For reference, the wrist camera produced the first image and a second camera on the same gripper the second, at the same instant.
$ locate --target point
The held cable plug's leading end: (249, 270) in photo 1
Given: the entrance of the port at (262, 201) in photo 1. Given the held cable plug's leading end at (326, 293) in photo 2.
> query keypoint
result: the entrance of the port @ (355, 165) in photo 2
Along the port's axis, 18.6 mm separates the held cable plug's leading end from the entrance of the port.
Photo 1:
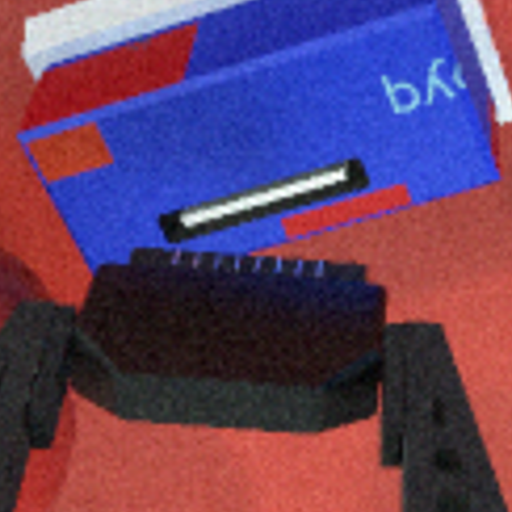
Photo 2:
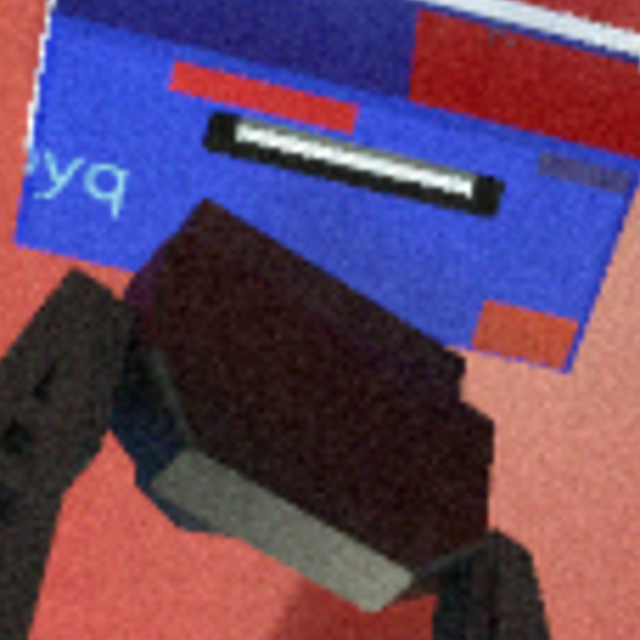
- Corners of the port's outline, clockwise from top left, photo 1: (154, 216), (359, 155), (372, 186), (169, 245)
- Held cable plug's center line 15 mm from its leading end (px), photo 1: (234, 335)
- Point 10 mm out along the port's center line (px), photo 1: (255, 243)
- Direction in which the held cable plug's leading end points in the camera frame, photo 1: [0.04, -0.50, 0.86]
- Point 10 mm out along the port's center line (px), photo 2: (346, 226)
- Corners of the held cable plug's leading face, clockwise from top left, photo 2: (205, 194), (469, 358), (439, 386), (177, 225)
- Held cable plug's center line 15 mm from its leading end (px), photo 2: (305, 411)
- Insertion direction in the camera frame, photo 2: [0.02, -0.62, 0.78]
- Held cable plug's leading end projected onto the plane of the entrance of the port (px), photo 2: (343, 176)
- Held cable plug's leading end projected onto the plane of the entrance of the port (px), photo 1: (263, 190)

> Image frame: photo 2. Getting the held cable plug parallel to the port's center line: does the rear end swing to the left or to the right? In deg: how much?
1.2° right

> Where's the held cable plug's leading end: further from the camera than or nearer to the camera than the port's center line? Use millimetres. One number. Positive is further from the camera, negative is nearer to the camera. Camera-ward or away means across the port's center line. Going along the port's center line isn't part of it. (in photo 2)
1.4

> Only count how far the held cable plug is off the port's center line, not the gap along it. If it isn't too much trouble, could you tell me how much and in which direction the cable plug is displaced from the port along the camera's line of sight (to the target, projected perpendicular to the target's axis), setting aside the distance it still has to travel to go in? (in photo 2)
1.4 mm away from the camera

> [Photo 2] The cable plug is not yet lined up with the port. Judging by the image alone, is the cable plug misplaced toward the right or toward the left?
Toward the left

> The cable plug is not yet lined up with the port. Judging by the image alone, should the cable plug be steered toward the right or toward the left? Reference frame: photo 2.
Toward the right

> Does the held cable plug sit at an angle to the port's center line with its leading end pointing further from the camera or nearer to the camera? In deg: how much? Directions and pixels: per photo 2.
4.4° nearer

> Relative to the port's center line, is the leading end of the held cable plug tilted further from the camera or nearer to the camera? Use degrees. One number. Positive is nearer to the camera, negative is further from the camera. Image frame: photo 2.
4.4

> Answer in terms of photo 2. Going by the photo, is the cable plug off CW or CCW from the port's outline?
It's off 23.1° CW.
